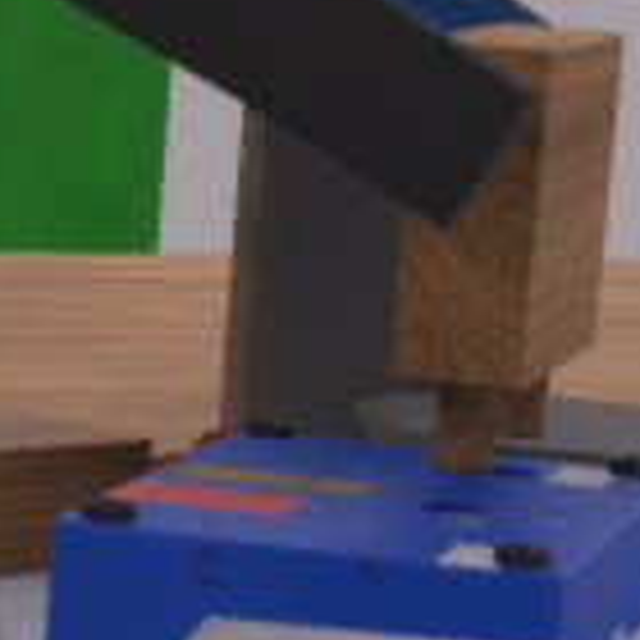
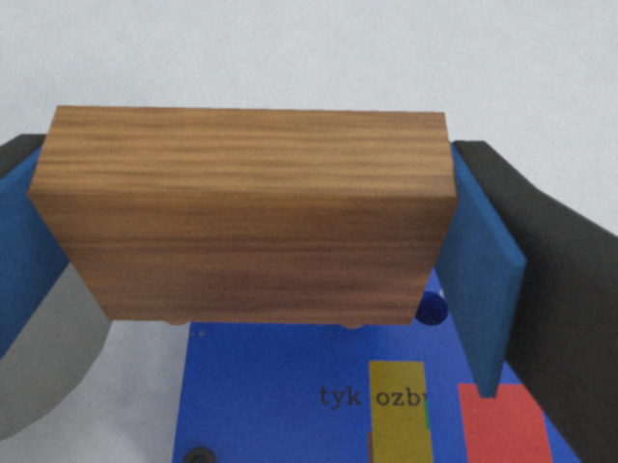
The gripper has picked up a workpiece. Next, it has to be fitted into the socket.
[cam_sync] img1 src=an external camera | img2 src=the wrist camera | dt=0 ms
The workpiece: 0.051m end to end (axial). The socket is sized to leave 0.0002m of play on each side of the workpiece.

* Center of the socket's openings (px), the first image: (480, 489)
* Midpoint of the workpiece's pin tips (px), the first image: (488, 451)
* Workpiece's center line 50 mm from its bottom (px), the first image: (525, 42)
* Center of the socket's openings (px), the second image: (345, 306)
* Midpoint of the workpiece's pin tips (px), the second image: (265, 310)
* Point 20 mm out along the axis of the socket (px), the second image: (352, 259)
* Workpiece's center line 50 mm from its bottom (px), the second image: (247, 152)
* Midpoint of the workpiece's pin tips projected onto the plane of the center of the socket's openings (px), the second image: (265, 315)
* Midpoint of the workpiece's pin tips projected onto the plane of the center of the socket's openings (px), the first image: (486, 470)

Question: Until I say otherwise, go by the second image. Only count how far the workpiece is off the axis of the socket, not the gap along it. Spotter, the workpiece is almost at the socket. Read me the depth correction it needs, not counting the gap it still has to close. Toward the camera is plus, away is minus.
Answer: -2.4 mm
